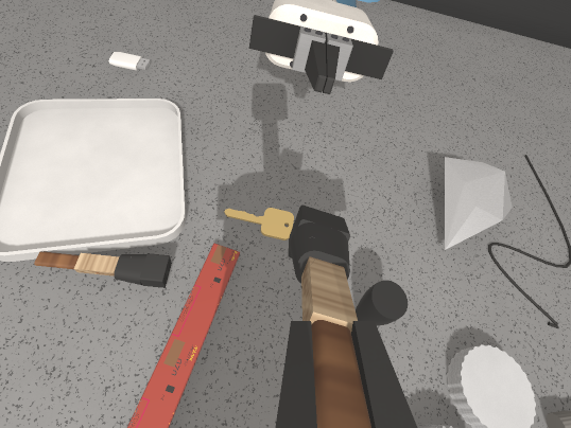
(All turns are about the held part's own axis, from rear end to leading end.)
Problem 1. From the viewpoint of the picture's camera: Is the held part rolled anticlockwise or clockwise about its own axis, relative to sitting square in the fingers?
clockwise

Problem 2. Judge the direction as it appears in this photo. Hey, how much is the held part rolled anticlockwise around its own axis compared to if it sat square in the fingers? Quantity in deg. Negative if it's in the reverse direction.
-18.5
